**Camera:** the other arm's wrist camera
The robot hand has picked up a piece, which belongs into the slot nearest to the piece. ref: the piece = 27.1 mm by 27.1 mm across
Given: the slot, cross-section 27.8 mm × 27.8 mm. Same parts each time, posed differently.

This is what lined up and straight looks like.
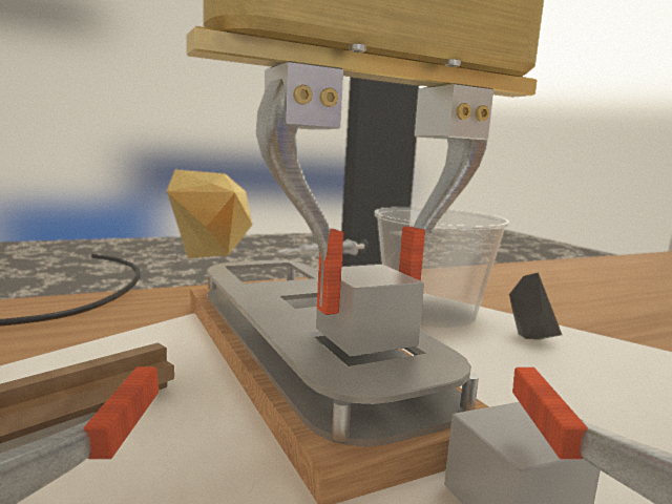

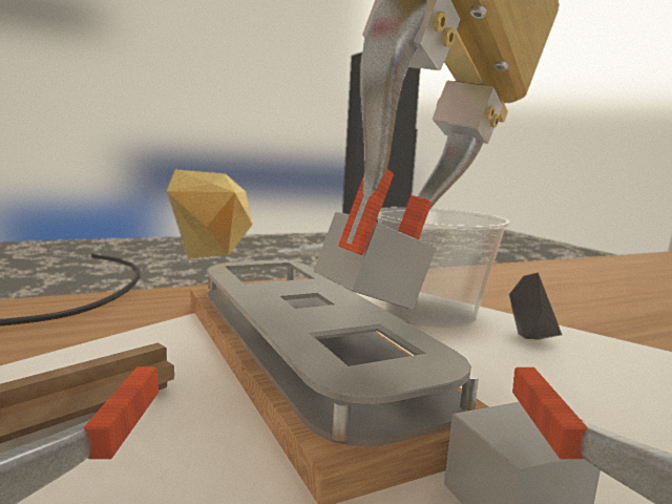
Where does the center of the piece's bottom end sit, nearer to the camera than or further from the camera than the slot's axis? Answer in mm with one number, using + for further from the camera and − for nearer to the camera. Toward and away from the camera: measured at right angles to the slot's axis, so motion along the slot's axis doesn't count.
0.9
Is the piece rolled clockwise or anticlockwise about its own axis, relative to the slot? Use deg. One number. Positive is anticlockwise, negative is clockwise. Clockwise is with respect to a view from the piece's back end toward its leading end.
3

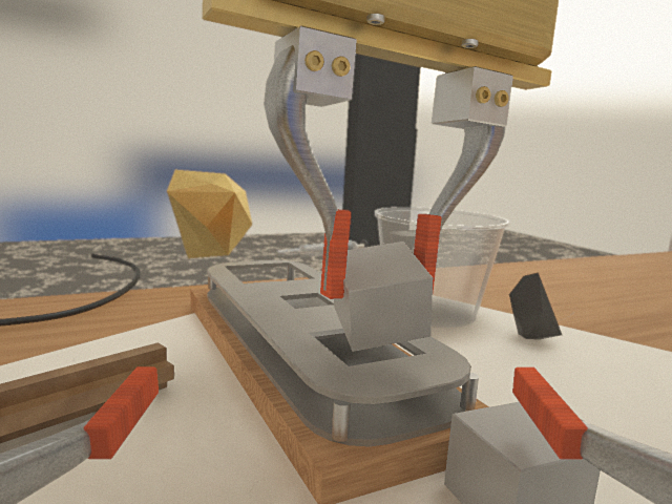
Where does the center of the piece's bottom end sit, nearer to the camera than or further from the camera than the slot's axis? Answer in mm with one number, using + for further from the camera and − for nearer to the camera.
-1.9
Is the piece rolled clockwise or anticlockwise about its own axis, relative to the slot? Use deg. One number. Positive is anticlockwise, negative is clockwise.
-14

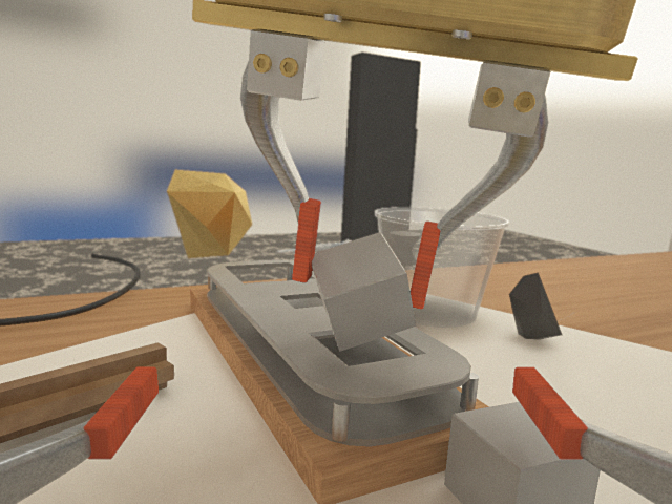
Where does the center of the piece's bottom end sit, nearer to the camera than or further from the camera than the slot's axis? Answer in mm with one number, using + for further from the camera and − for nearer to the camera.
0.0
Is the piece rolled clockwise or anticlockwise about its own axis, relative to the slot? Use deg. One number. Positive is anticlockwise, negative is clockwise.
-15

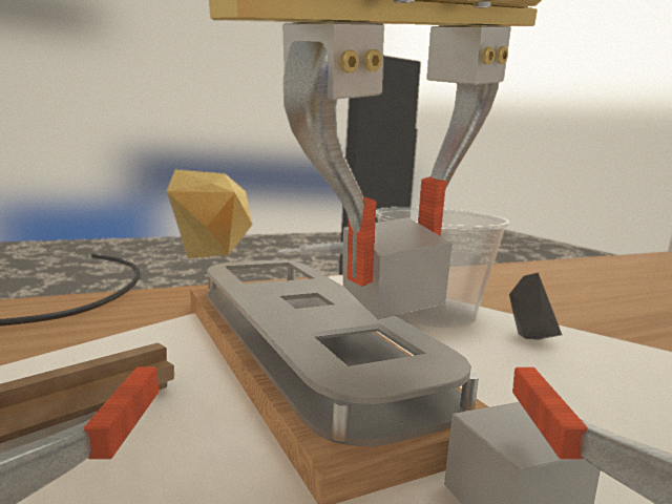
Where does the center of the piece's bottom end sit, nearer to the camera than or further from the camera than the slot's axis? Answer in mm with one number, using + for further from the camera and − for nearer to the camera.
5.1
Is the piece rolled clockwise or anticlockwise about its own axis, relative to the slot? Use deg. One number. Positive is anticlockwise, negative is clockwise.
-2

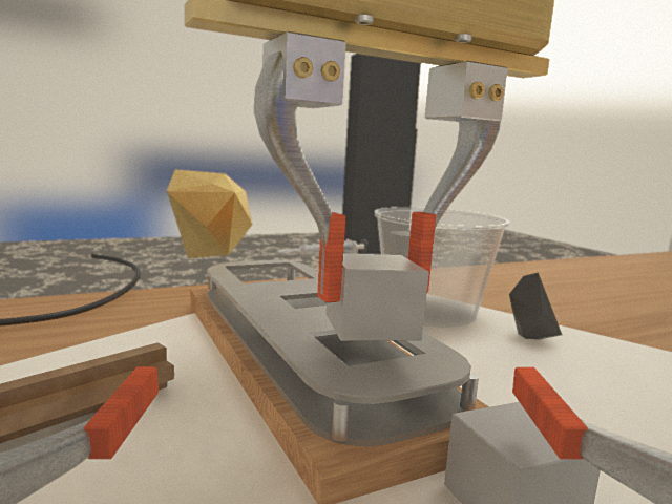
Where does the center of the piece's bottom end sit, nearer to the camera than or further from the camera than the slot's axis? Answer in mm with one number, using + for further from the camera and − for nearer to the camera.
-5.8
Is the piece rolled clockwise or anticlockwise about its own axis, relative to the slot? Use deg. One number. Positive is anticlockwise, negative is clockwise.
-16

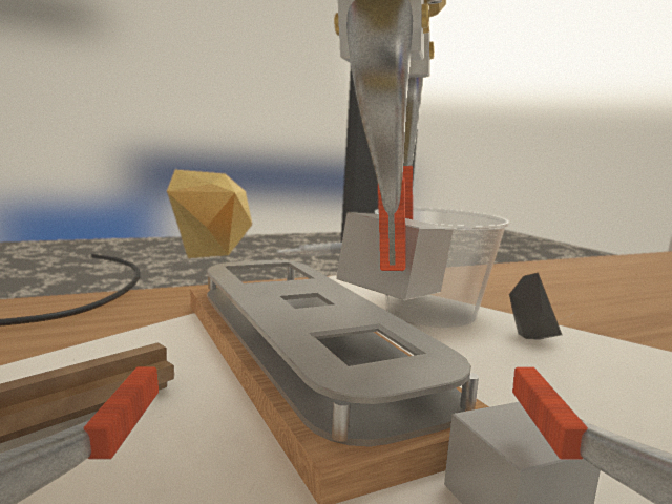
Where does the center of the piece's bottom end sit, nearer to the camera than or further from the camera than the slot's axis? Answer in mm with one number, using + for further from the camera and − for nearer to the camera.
-0.6
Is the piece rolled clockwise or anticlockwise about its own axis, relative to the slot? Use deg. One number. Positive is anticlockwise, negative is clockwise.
27

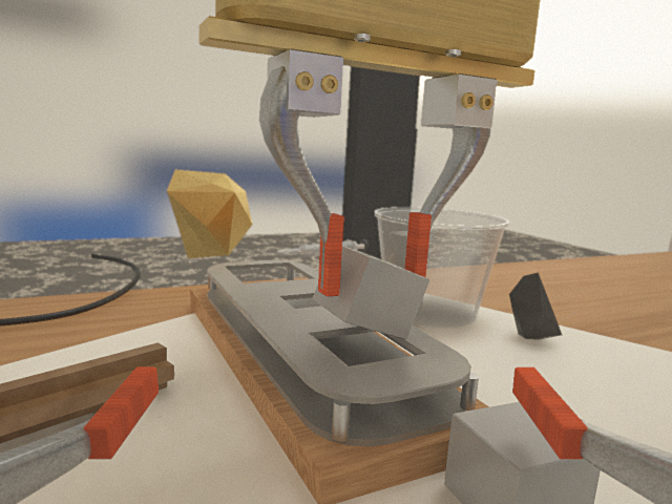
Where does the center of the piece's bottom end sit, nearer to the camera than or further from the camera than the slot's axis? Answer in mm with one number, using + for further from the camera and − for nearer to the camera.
4.8
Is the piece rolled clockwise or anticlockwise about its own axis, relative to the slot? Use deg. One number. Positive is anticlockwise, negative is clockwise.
0
